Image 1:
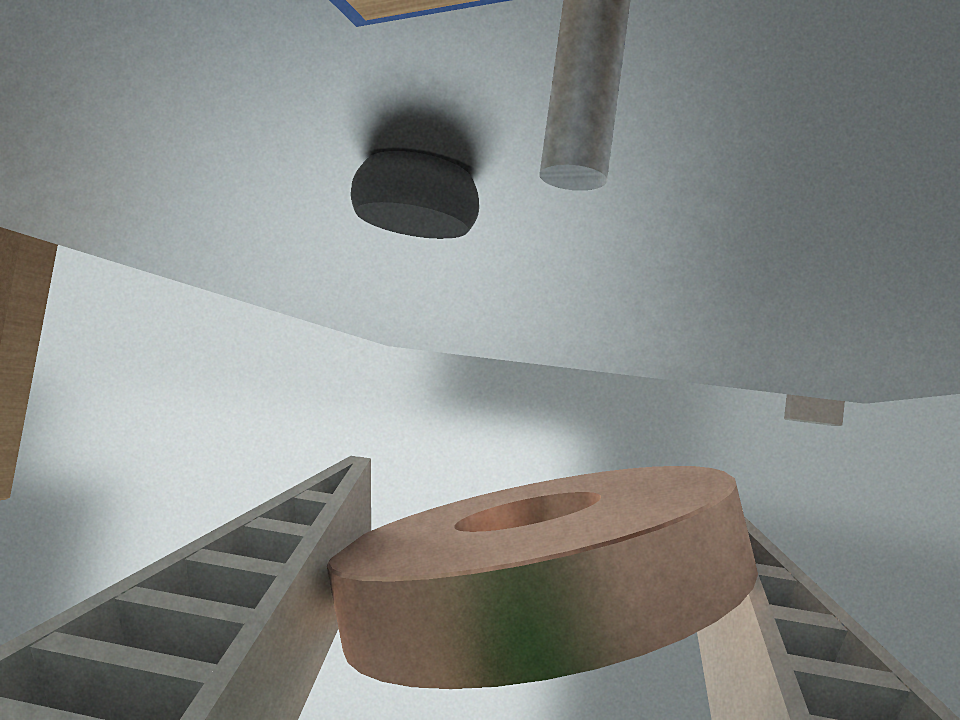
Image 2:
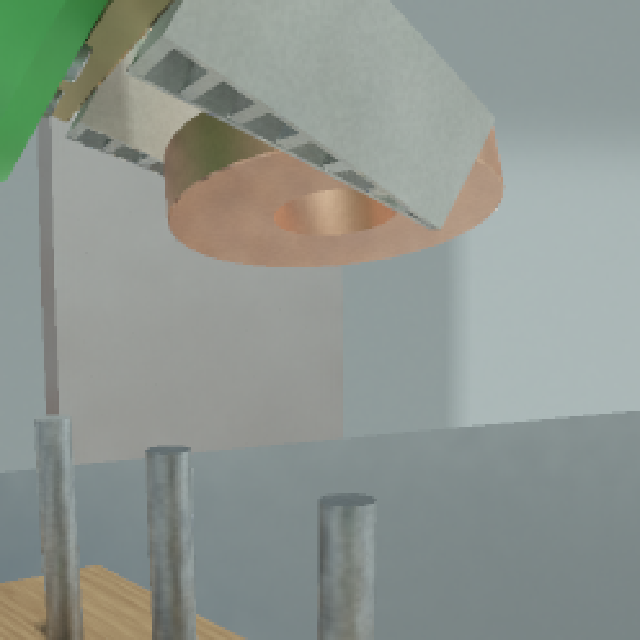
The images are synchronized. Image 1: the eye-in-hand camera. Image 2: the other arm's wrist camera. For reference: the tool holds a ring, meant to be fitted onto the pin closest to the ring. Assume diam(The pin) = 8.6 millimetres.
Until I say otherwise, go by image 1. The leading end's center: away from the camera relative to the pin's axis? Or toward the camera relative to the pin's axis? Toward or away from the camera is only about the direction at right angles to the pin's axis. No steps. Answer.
Toward
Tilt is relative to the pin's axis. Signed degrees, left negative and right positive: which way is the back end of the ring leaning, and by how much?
+20°
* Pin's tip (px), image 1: (572, 178)
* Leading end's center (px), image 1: (527, 510)
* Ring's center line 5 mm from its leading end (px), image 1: (536, 551)
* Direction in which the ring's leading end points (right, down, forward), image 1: [-0.21, -0.97, 0.08]
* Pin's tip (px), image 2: (347, 500)
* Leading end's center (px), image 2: (336, 213)
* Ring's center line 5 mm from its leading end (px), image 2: (333, 181)
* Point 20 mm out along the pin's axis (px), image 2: (347, 365)
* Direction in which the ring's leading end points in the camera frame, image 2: [0.08, 0.99, -0.12]
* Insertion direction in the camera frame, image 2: [0.02, 0.98, 0.22]
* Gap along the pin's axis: 42 mm
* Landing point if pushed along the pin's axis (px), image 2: (337, 501)
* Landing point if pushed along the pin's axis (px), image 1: (572, 173)
